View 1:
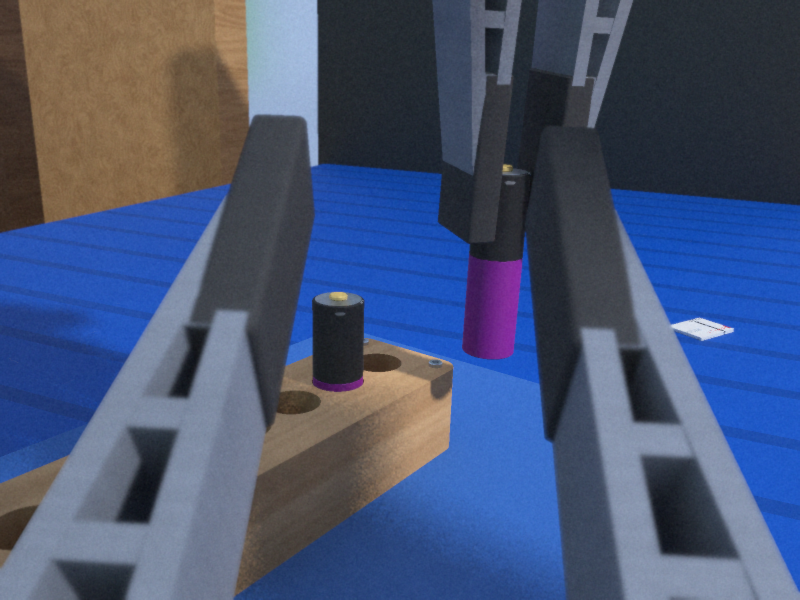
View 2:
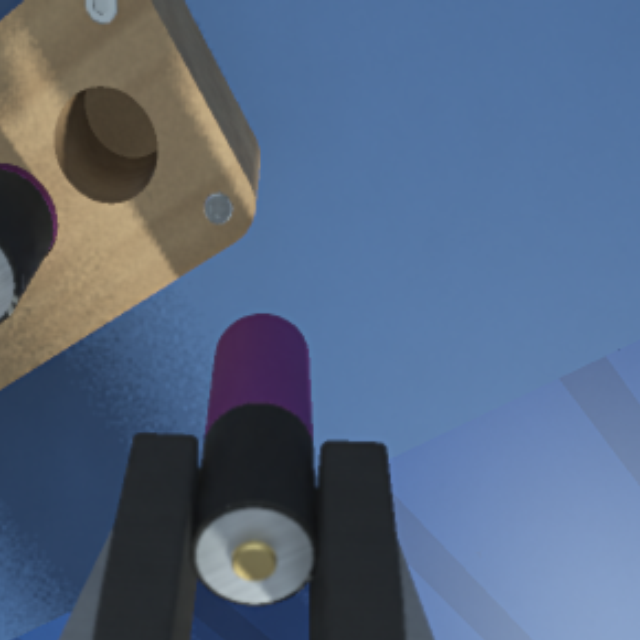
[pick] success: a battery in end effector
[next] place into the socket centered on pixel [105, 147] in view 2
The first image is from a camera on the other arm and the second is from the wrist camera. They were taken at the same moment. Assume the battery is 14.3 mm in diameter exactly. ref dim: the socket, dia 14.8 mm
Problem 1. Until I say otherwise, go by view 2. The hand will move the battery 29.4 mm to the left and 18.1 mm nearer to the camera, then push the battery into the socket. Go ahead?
Yes. It's already straight, so go ahead.
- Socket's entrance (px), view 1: [377, 362]
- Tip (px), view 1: [487, 350]
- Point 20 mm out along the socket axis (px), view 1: [378, 299]
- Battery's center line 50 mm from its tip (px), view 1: [503, 170]
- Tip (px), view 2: [261, 359]
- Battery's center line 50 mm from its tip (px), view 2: [254, 558]
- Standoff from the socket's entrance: 10.7 mm
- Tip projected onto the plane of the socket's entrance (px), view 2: [263, 330]
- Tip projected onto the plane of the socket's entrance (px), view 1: [485, 386]
